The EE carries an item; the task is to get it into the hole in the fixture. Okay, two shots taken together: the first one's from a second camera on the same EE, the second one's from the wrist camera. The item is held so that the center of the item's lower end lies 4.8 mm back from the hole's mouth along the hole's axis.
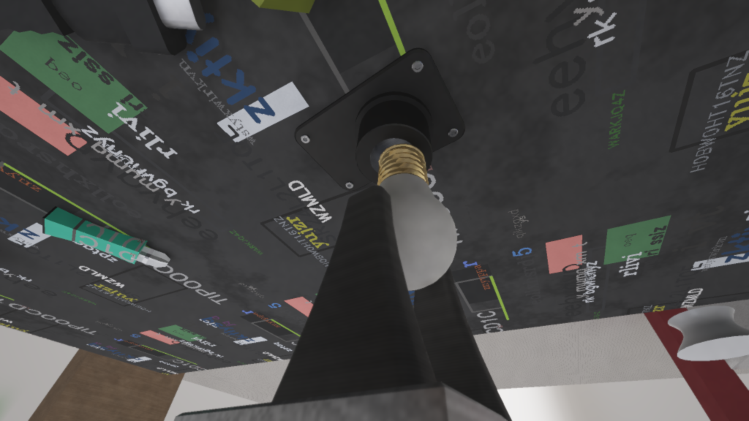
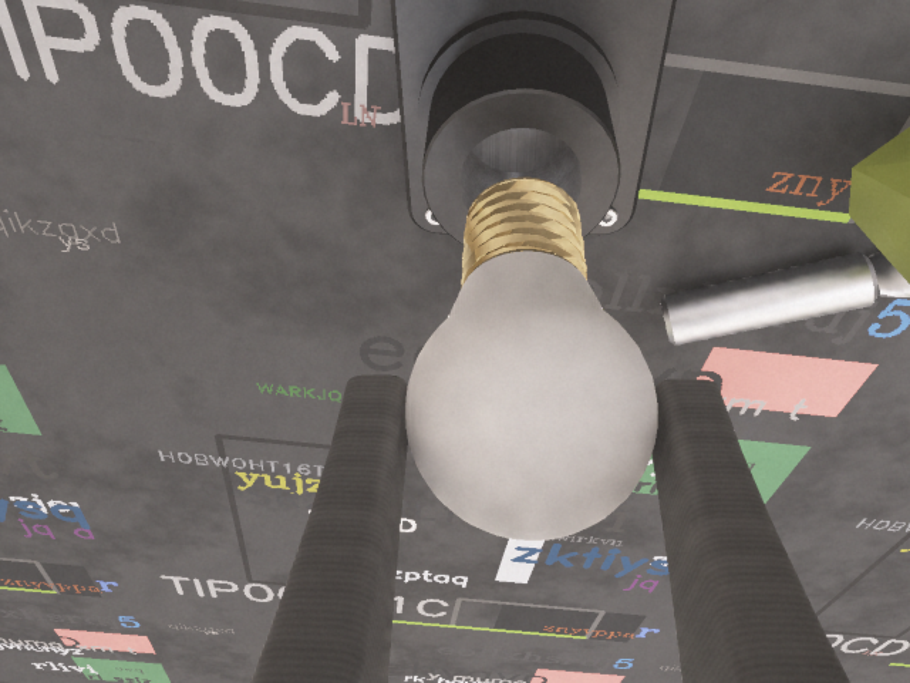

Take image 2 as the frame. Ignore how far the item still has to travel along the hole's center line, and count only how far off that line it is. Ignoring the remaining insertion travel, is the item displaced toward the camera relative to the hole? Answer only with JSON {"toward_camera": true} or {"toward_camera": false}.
{"toward_camera": false}
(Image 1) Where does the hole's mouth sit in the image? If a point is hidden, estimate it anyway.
(393, 159)
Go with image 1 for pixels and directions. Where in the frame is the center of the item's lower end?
(401, 162)
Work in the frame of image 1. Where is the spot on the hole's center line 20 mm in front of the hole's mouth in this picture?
(394, 195)
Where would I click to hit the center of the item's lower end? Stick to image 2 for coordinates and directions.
(521, 223)
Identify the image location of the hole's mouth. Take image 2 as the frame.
(520, 183)
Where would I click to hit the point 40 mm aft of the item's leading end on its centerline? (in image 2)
(530, 448)
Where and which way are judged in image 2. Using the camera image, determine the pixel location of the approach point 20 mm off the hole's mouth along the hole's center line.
(523, 272)
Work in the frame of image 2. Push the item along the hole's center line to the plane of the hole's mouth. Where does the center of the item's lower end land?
(521, 203)
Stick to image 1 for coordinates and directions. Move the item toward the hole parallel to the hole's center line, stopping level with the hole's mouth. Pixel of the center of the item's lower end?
(401, 154)
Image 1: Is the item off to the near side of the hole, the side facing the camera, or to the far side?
near
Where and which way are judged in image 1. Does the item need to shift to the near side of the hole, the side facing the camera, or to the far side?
far
